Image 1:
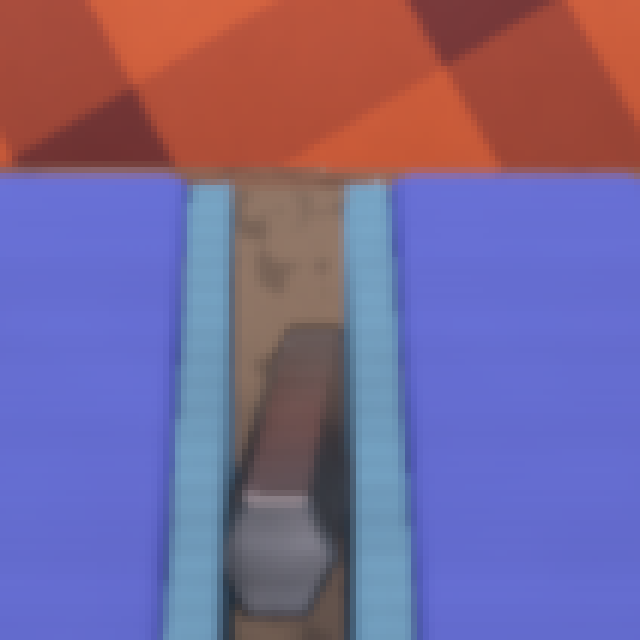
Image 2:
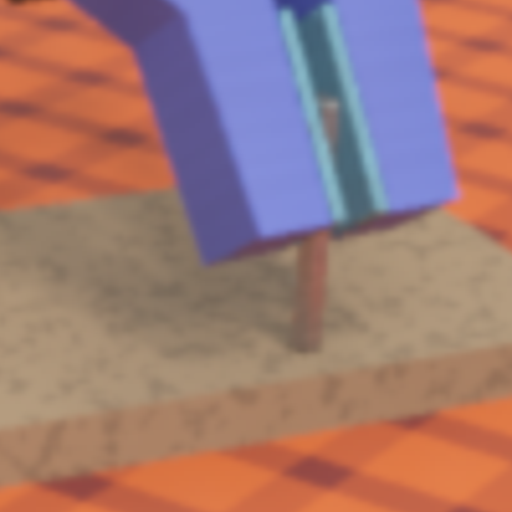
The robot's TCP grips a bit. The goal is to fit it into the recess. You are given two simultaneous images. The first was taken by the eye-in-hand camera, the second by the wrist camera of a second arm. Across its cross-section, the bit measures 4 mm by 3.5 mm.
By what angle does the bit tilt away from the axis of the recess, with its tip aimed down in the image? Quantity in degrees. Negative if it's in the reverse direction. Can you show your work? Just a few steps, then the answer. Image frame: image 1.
Tip at (314, 371)
30 mm back along its center line: (275, 557)
If it were straight, that would be at (271, 557)
The difference has a component of 0.1 px down in the image
At about 35.87 px/mm, that's 0.1 / 35.87 = 0.0 mm
Its back end leans asin(0.0 / 30) = 0° that way
=> 0

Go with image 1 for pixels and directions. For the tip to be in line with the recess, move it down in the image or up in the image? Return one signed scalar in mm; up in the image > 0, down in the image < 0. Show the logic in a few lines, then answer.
Tip at (314, 371), recess at (314, 371)
Gap along the axis ≈ 0.2 mm
Pushed straight in, it lands at (314, 370)
Its miss has a component of 0.9 px up in the image
Scale that way ≈ 25.49 px/mm
Offset = 0.9 / 25.49 = 0.0 mm
=> 0.0

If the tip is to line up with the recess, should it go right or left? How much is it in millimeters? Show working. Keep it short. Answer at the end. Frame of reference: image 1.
Tip at (314, 371), recess at (314, 371)
Gap along the axis ≈ 0.2 mm
Pushed straight in, it lands at (314, 370)
Its miss has a component of 0.2 px left
Scale that way ≈ 23.58 px/mm
Offset = 0.2 / 23.58 = 0.0 mm
=> 0.0 mm

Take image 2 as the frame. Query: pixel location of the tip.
(305, 346)

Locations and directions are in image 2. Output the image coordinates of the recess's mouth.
(305, 347)

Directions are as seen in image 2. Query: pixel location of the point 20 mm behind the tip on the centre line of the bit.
(317, 184)

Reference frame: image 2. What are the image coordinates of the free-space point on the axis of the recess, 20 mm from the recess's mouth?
(318, 185)

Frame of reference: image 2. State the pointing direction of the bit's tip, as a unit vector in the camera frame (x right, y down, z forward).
[-0.02, 0.90, 0.44]

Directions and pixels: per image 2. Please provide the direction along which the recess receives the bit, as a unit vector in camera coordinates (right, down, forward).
[-0.02, 0.90, 0.44]

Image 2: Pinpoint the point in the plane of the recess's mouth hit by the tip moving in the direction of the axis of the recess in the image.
(305, 347)

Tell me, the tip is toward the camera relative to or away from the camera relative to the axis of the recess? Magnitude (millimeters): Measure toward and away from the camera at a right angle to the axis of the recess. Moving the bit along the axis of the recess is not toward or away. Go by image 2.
0.0 mm
